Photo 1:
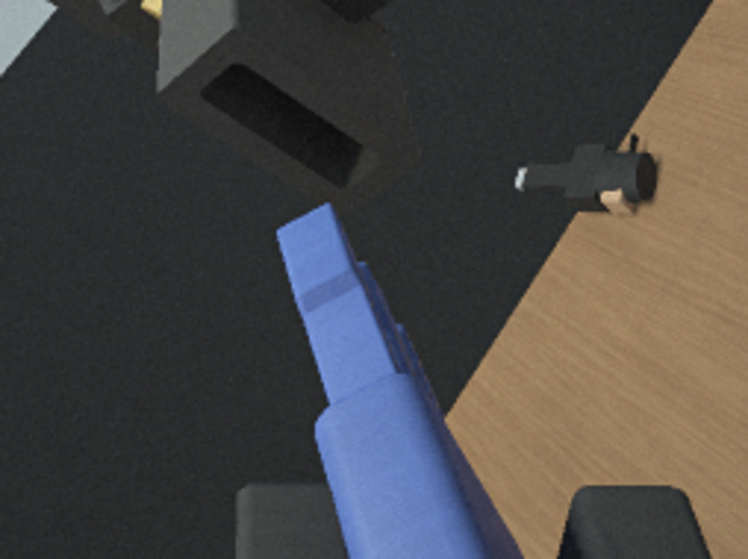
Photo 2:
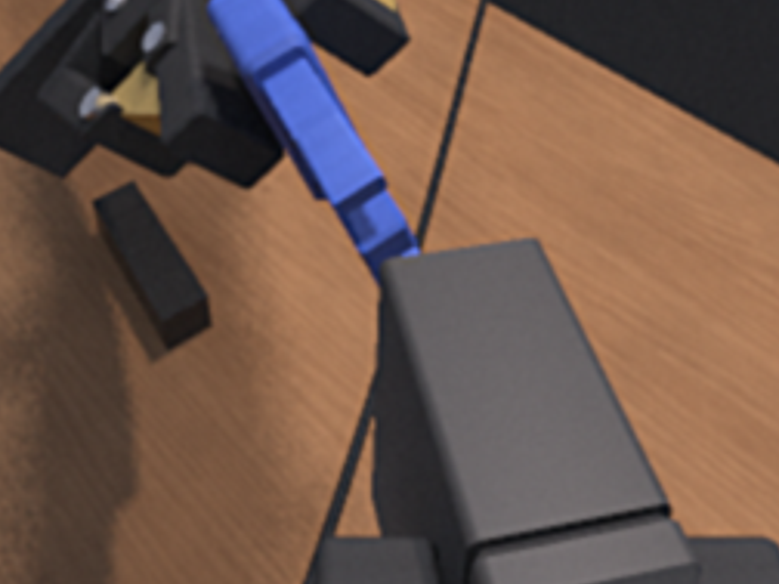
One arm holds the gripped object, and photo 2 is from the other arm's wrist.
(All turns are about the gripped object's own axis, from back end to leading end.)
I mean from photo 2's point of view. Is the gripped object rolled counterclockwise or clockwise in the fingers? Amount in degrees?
clockwise, 26°
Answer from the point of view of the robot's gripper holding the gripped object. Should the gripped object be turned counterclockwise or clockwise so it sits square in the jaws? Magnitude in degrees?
clockwise, 26°
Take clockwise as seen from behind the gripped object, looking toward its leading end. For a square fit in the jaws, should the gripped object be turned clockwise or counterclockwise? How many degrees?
clockwise, 26°
